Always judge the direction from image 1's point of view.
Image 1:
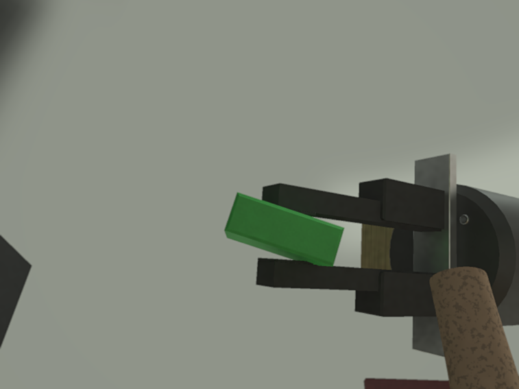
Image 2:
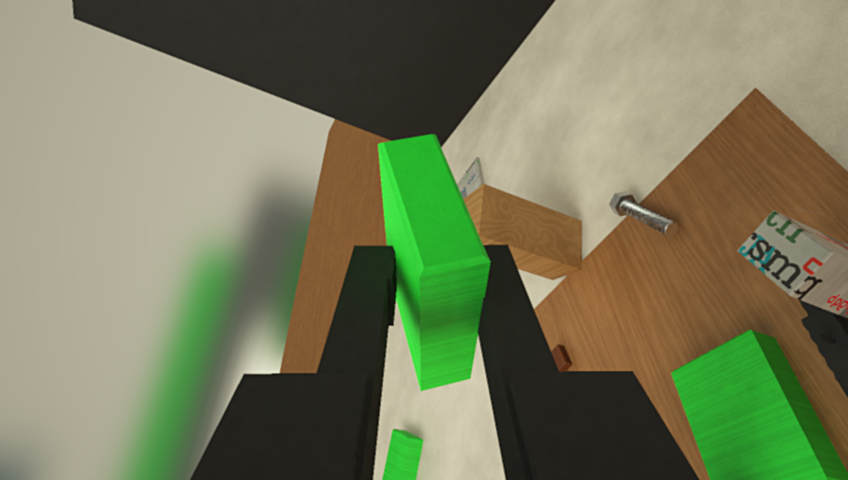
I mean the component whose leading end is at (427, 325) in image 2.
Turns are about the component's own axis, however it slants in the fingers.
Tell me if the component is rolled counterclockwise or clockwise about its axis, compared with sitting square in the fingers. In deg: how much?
Clockwise, 14°
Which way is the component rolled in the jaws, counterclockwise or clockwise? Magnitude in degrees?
Clockwise, 14°
